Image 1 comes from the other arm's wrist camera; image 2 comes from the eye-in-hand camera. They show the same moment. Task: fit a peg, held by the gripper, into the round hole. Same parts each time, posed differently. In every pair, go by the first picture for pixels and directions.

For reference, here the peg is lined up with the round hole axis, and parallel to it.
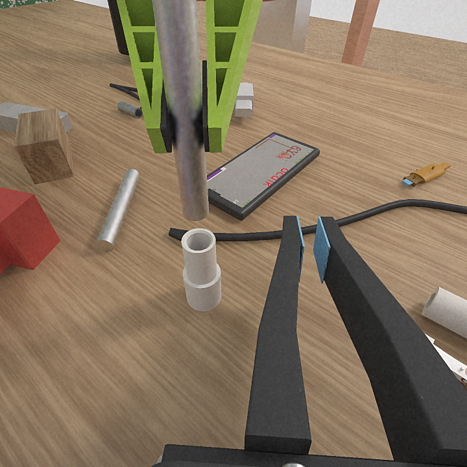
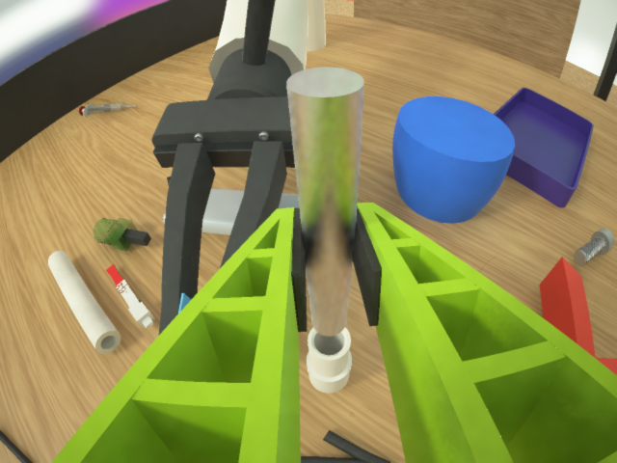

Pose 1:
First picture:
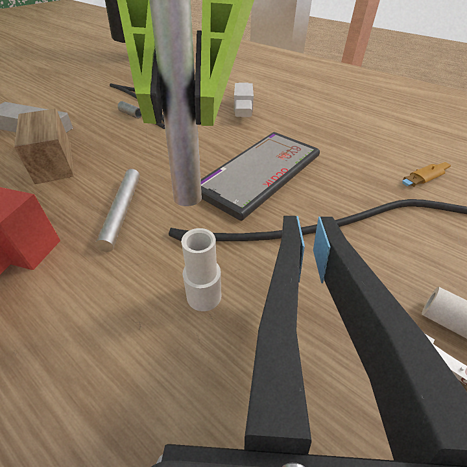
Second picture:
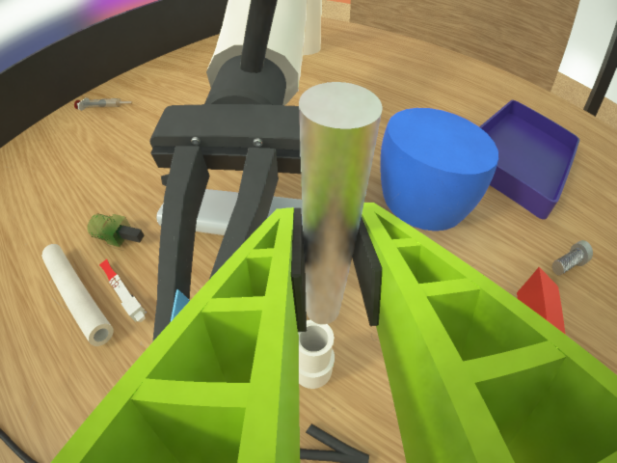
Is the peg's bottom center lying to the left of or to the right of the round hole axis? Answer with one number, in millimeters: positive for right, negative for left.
-3

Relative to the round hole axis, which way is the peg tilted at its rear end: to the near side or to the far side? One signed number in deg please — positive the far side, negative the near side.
7

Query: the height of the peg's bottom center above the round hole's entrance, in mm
25
